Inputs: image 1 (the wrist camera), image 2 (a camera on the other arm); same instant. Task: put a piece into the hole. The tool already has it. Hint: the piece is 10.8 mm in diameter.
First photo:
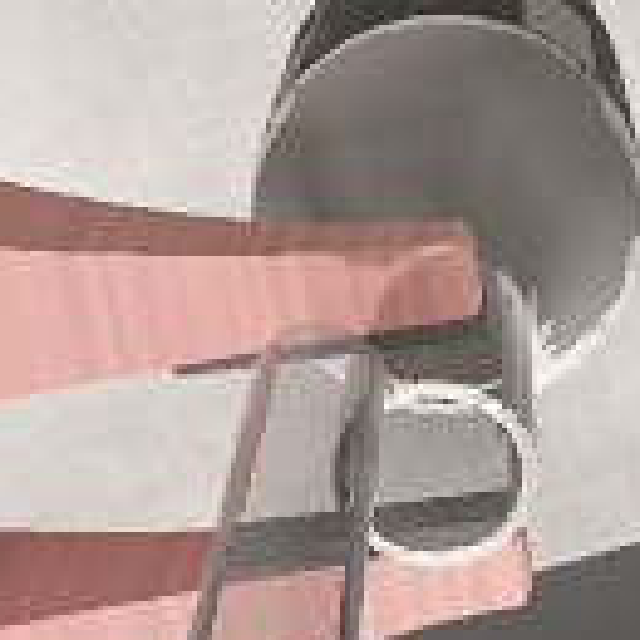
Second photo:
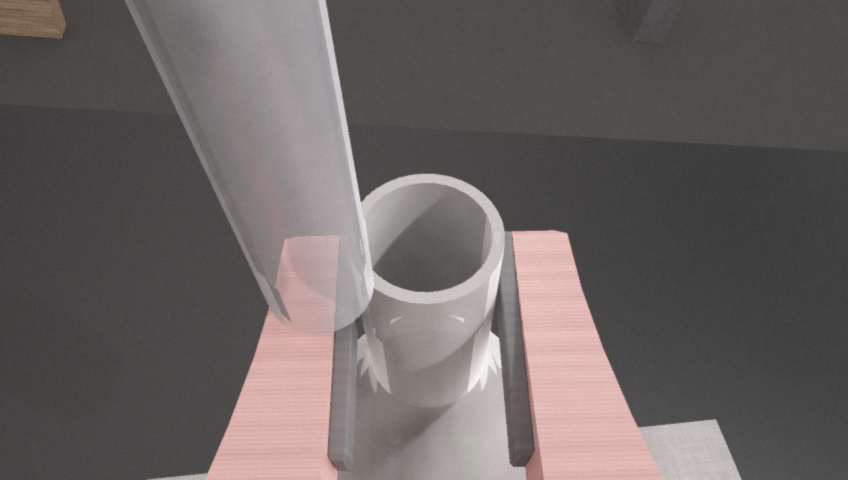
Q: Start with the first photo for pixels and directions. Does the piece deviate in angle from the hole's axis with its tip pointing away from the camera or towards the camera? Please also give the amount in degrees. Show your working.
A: If it were straight, the piece would be seen about 24° from end-on
It's seen about 23° from end-on
Its tail end leans 24 - 23 = 1° towards the camera, so its tip points away from the camera
Answer: away, 1°
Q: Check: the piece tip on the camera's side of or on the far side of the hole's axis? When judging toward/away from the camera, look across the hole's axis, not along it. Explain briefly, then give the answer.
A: The first photo: tip at (320,383), hole at (434,476)
The second photo: tip at (320,285), hole at (426,234)
Let g be the gap along the axis, d the offset away from the first photo's camera, and s the offset to the right in the first photo
s ≈ -10.2 mm
In the first photo it looks -7.1 mm out along the axis: 0.44 g + 0.9 d + 0.06 s = -7.1
In the second photo it looks -5.0 mm out along the axis: 0.57 g - 0.22 d + 0.79 s = -5.0
Solving: g = 2.2 mm, d = -8.3 mm
Answer: camera's side
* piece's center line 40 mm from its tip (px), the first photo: (277,621)
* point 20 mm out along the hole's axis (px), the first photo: (429,591)
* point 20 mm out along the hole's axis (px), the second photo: (423,100)
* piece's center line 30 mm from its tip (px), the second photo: (244,44)
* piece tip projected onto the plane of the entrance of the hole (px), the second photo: (323,296)
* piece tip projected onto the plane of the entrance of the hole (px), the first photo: (322,372)
